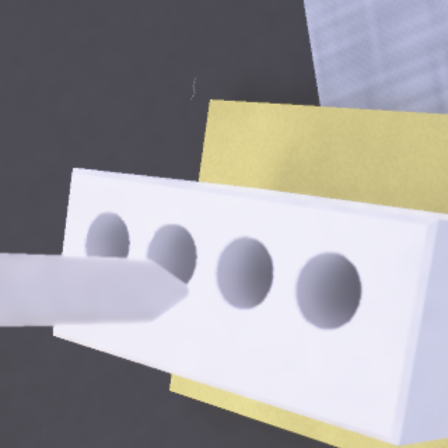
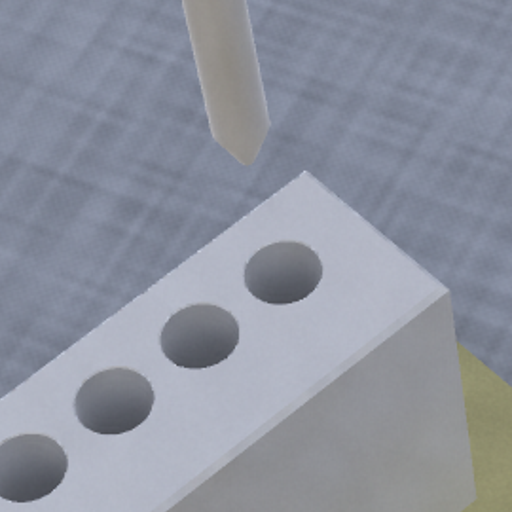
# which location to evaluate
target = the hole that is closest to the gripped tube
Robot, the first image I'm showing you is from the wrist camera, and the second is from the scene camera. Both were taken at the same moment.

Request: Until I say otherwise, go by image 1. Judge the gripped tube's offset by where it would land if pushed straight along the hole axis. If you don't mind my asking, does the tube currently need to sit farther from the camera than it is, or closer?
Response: closer
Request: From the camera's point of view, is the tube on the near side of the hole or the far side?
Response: The far side.
